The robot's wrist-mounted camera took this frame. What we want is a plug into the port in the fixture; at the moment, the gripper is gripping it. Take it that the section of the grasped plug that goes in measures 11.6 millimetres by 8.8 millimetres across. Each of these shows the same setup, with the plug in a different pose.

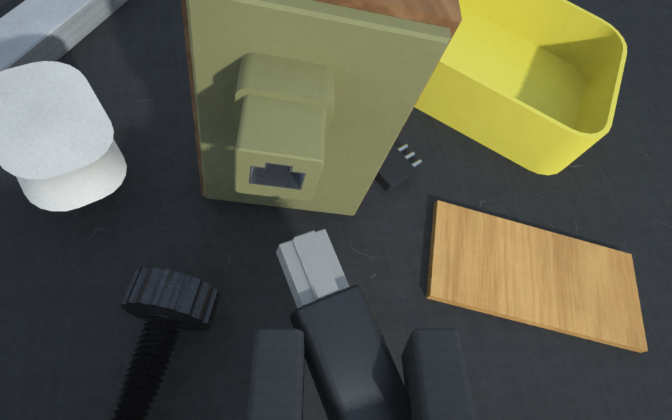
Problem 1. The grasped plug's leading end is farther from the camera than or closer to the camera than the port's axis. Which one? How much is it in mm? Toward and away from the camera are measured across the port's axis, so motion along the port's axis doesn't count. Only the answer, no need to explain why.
farther, 4.9 mm
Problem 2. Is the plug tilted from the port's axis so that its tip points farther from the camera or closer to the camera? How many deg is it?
closer, 10.5°
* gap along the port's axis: 13.5 mm

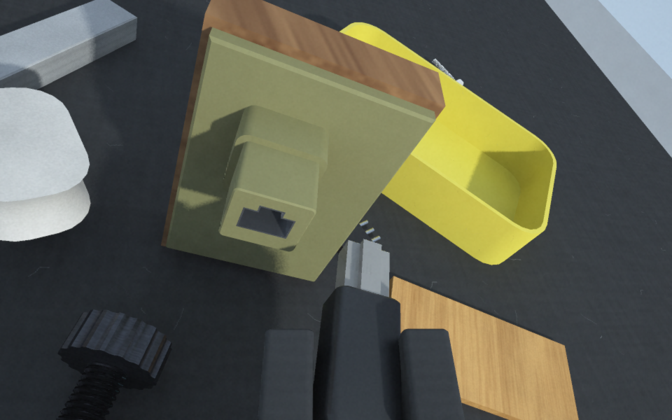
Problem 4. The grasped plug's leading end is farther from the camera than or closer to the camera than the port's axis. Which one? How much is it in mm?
farther, 9.0 mm
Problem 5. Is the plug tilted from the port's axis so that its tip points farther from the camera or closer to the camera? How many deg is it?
farther, 1.2°
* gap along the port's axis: 0.5 mm

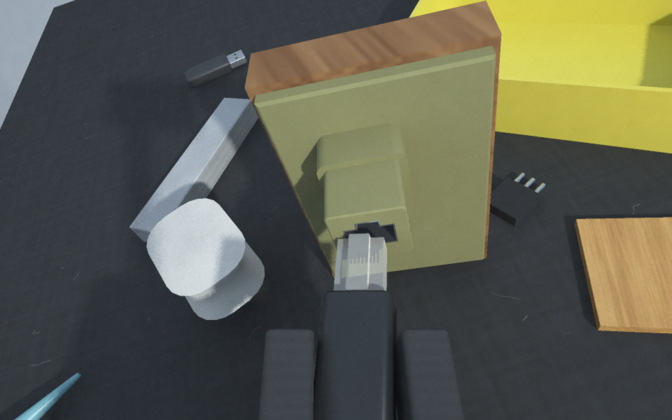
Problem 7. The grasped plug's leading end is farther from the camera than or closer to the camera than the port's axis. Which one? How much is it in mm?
farther, 1.4 mm
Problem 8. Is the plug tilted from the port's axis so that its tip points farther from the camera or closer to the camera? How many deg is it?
closer, 6.3°
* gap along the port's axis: 1.1 mm

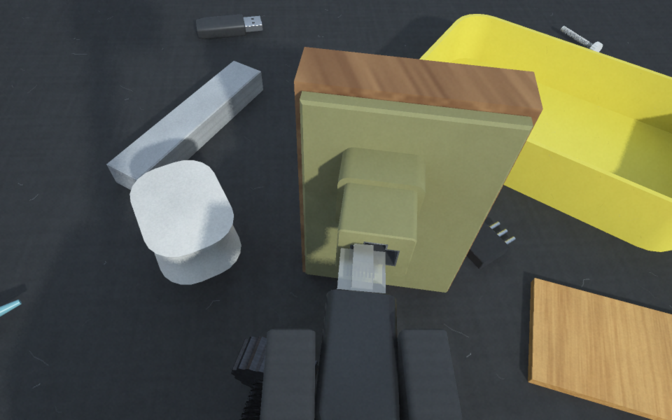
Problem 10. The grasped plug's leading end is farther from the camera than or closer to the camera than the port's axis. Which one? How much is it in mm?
closer, 0.1 mm
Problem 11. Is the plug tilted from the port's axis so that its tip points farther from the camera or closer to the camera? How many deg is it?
farther, 8.2°
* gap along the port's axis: 1.0 mm

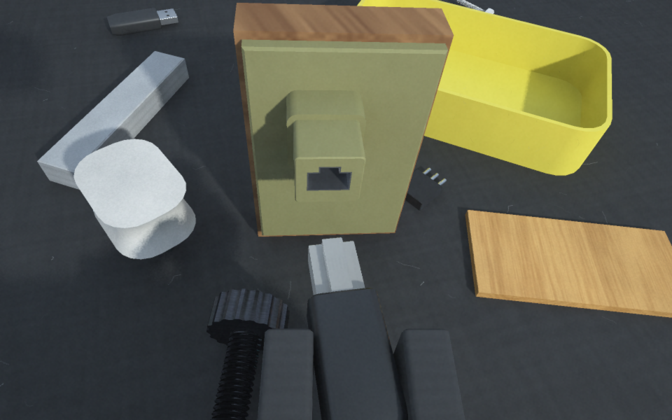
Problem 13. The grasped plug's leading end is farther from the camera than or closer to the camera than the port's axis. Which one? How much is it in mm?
closer, 0.7 mm
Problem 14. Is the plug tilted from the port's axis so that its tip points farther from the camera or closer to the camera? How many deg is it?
closer, 0.8°
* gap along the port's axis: 24.3 mm

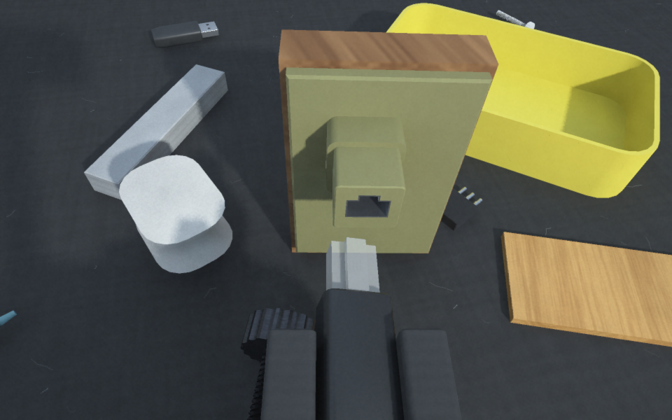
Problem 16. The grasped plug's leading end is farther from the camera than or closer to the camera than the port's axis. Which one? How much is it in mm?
closer, 5.8 mm
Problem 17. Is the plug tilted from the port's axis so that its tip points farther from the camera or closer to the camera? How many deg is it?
0.0°
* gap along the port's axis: 17.7 mm

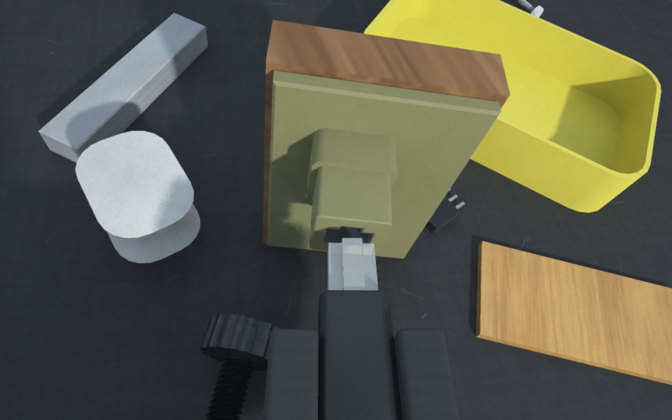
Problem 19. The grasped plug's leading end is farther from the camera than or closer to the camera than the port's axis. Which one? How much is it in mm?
closer, 3.1 mm
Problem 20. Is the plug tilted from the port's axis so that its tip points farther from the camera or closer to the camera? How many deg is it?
farther, 7.2°
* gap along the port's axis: 5.1 mm

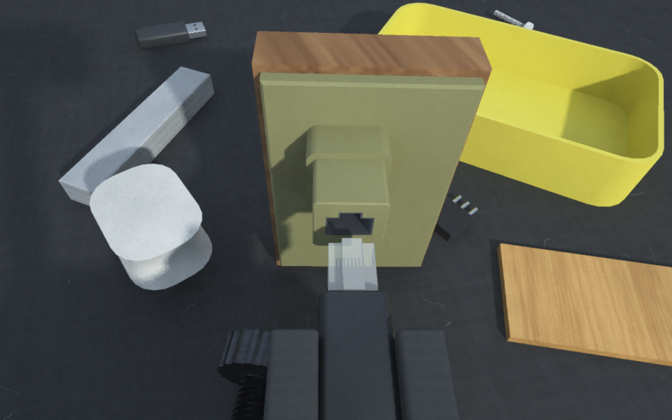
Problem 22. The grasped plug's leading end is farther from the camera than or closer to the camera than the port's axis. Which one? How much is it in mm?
0.0 mm
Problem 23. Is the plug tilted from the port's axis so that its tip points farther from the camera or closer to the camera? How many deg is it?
0.0°
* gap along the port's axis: 7.5 mm
